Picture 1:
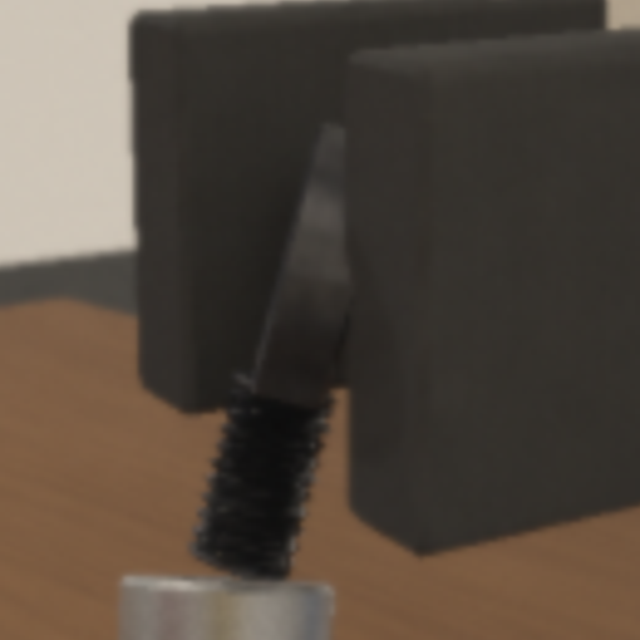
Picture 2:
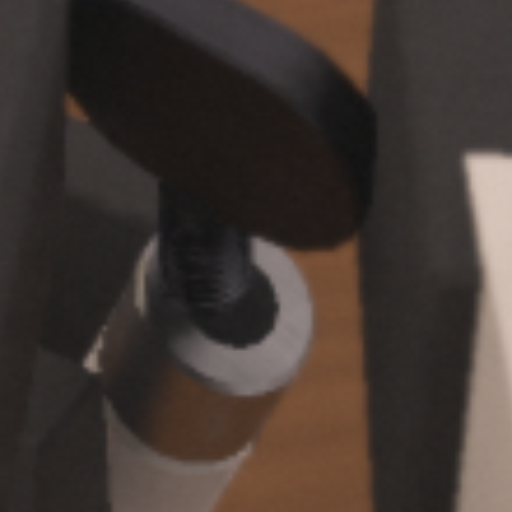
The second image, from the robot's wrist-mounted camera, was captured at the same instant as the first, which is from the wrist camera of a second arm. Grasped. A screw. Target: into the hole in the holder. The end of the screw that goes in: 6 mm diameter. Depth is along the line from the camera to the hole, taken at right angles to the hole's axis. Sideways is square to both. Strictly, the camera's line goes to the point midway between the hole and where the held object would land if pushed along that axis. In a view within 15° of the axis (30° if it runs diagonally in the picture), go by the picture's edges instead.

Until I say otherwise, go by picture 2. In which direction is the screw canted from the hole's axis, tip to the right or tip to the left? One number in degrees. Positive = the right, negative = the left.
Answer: 14

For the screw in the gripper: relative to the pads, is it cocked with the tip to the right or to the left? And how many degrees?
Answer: 0°

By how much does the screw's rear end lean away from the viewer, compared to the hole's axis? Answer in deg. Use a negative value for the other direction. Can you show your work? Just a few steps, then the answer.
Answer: Tip at (203, 272)
20 mm back along its center line: (215, 69)
If it were straight, that would be at (321, 63)
The difference has a component of 49.9 px toward the viewer
At about 13.3 px/mm, that's 49.9 / 13.3 = 3.8 mm
Its rear end leans asin(3.8 / 20) = 11° that way, so its tip points away from the viewer
=> -11
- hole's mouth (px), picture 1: (227, 580)
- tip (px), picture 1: (238, 563)
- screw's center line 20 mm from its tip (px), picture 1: (334, 207)
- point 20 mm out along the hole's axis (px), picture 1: (243, 222)
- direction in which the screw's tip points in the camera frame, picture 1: [-0.25, 0.96, 0.08]
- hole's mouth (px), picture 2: (228, 297)
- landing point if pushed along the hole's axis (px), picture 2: (198, 281)
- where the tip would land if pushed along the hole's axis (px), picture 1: (237, 582)

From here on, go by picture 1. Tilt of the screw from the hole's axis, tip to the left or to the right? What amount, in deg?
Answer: left, 12°

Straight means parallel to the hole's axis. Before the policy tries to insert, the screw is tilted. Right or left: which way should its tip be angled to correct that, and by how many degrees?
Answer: Right, 12 degrees

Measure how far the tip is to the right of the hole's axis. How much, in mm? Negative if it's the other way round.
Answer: 0.6

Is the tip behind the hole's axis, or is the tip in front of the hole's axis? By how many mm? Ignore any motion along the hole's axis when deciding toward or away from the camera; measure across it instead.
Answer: in front, 2.0 mm

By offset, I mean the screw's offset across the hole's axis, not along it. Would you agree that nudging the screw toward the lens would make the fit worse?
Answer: Yes

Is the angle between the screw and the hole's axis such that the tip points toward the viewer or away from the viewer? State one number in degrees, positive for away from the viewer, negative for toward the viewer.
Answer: 13

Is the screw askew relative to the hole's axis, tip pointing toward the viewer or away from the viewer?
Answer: away
